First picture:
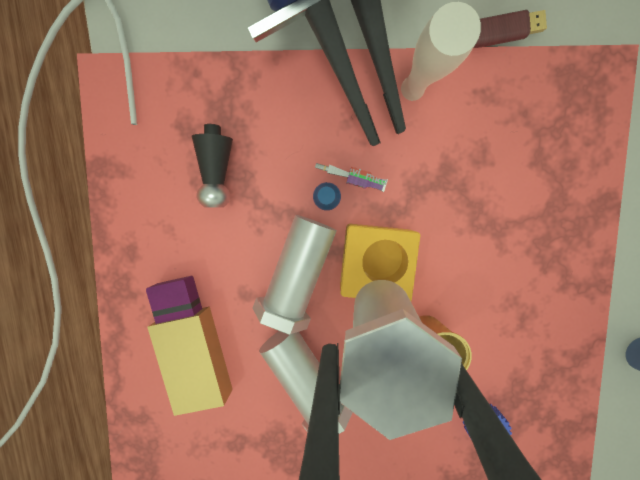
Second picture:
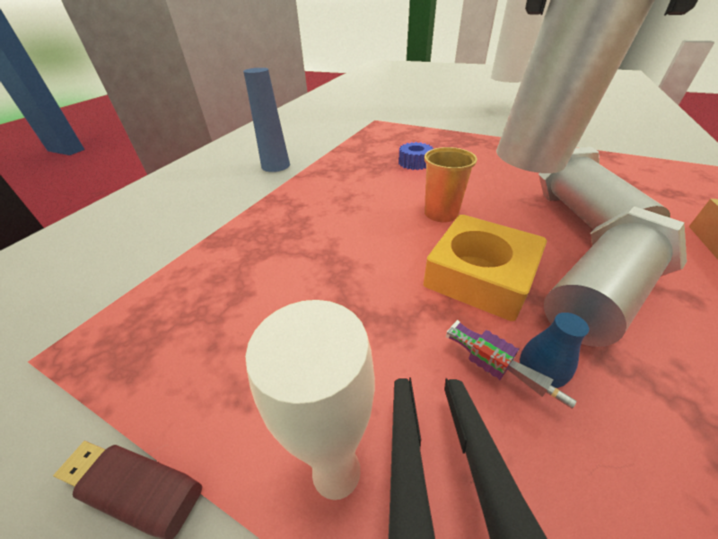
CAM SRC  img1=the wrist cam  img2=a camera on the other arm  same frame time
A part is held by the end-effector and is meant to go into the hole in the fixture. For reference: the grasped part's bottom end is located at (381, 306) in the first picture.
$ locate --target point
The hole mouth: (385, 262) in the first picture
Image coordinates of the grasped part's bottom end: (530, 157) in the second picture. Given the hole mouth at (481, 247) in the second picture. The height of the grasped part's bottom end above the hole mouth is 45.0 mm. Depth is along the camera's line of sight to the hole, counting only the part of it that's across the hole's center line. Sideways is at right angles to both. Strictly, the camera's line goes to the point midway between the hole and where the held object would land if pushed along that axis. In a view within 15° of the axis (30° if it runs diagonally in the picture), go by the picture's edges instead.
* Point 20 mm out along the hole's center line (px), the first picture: (390, 268)
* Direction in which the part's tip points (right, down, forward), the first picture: [0.13, -0.11, 0.99]
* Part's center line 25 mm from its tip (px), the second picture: (555, 99)
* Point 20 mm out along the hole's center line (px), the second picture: (490, 216)
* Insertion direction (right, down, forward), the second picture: [0.03, 0.75, 0.67]
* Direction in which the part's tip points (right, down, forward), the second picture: [-0.05, 0.71, 0.70]
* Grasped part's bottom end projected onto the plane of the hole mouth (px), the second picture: (504, 235)
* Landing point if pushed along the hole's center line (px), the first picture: (371, 286)
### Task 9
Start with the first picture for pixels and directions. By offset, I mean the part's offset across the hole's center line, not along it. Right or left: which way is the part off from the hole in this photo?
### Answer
It's off to the left.
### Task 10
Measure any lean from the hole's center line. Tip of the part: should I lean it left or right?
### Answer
Left.
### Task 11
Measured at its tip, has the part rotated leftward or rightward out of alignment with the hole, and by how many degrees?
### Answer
Rightward, 5.3°
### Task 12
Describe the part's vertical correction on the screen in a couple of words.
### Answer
Move it up
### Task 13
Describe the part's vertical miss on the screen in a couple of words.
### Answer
Too far down
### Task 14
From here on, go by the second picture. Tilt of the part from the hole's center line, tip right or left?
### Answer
Left
